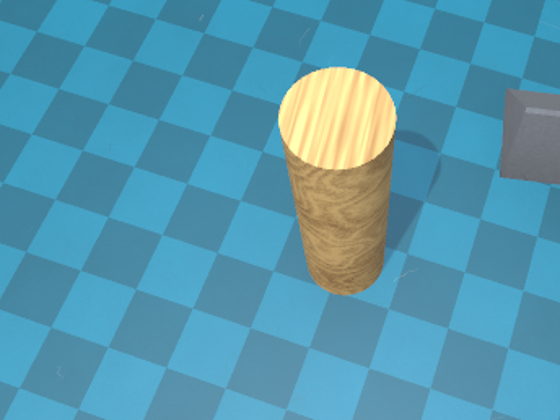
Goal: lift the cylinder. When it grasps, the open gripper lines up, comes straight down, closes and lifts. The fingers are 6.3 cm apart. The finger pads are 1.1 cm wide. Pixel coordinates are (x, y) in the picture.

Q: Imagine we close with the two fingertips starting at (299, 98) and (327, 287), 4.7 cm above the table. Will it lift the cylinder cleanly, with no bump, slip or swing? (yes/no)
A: yes
